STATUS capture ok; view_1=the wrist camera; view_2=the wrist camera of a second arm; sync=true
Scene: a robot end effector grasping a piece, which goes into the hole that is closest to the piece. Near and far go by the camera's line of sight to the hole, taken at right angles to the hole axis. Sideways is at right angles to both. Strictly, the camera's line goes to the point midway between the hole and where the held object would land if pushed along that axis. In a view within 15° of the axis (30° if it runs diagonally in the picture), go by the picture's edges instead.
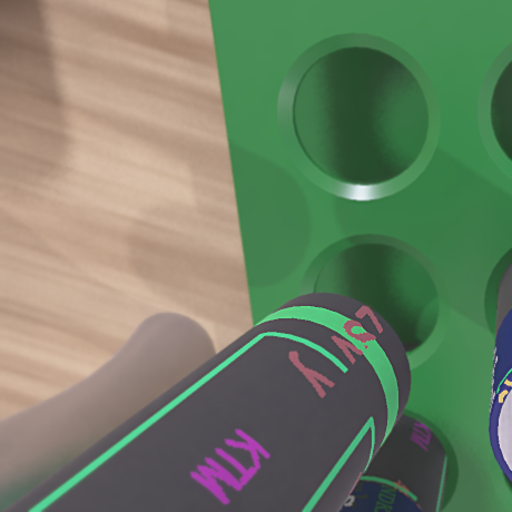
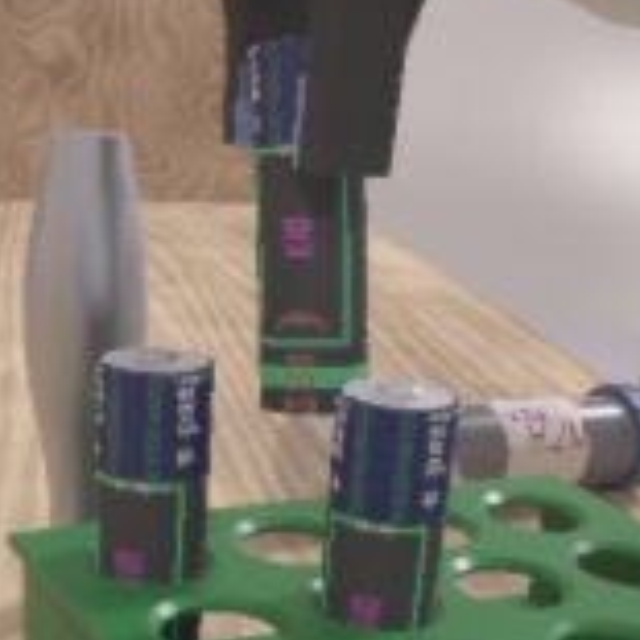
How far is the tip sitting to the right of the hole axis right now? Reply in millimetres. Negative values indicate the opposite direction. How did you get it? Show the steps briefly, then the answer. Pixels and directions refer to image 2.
Tip at (314, 409), hole at (293, 539)
Gap along the axis ≈ 26.8 mm
Pushed straight in, it lands at (303, 539)
Its miss has a component of 10.5 px to the right
Scale that way ≈ 5.02 px/mm
Offset = 10.5 / 5.02 = 2.1 mm
=> 2.1

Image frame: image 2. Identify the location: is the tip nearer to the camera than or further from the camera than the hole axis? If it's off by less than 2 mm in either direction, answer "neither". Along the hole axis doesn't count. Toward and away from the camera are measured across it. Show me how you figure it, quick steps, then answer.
Image 2: tip at (314, 409), hole at (293, 539)
Image 1: tip at (334, 368), hole at (374, 307)
Let g be the gap along the axis, d the offset away from image 2's camera, and s the offset to the right in image 2
s ≈ 2.1 mm
In image 2 it looks 25.3 mm out along the axis: 0.93 g + 0.36 d = 25.3
In image 1 it looks -0.9 mm across the axis (right is positive): -1.0 d + 0.01 s = -0.9
Solving: g = 26.8 mm, d = 0.9 mm
=> neither

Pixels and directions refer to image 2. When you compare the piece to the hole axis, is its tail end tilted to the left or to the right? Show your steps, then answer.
Tip at (314, 409)
50 mm back along its center line: (309, 148)
If it were straight, that would be at (330, 149)
The difference has a component of 21.8 px to the left
At about 5.42 px/mm, that's 21.8 / 5.42 = 4.0 mm
Its tail end leans asin(4.0 / 50) = 5° that way, so its tip points to the right
=> Left

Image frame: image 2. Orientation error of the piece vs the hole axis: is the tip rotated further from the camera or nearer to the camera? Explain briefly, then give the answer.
If it were straight, the piece would be seen about 75° from end-on
It's seen about 83° from end-on
Its tail end leans 83 - 75 = 8° further from the camera, so its tip points nearer to the camera
=> Nearer
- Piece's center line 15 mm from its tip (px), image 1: (277, 428)
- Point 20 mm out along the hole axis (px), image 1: (346, 360)
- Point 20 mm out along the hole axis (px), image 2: (300, 443)
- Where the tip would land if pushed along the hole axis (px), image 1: (375, 294)

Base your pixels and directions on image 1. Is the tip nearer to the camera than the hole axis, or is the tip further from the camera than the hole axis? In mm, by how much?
Nearer, 2.1 mm

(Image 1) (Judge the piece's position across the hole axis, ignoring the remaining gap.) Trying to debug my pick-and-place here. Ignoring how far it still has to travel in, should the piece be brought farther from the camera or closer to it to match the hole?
Farther
